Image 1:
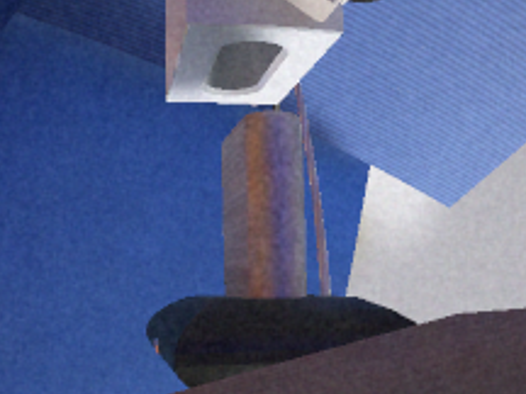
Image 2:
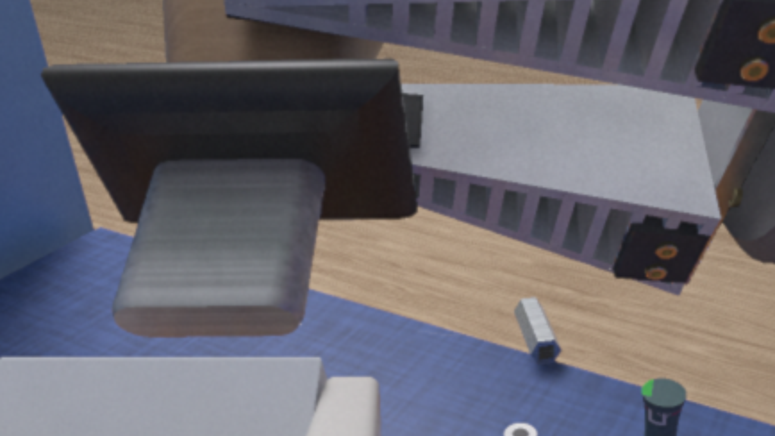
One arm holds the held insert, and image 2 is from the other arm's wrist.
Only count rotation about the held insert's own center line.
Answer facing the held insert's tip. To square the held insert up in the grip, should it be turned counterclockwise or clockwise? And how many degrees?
Clockwise, 8°
